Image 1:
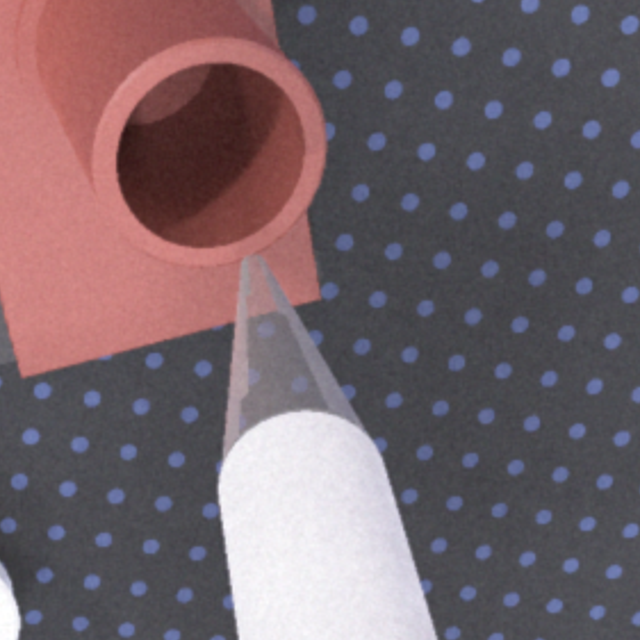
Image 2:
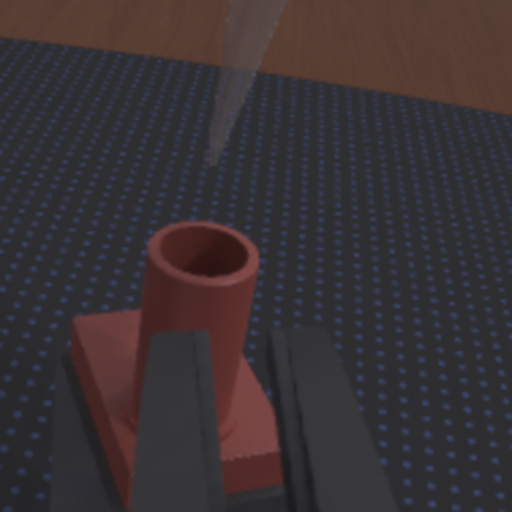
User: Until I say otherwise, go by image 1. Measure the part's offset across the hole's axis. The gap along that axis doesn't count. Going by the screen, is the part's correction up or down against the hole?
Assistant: The correction is up on the screen.
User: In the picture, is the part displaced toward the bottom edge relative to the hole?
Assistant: Yes
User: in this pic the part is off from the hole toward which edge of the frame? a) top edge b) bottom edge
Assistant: b
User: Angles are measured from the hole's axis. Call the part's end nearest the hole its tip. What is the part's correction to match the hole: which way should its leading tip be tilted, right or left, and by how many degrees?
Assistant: Left, 8 degrees
